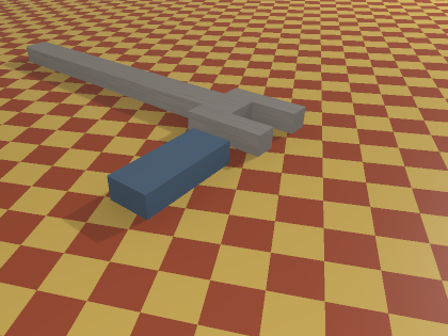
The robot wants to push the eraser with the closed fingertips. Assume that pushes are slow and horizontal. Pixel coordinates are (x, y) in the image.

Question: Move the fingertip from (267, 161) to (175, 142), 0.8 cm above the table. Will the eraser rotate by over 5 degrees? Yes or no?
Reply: Yes
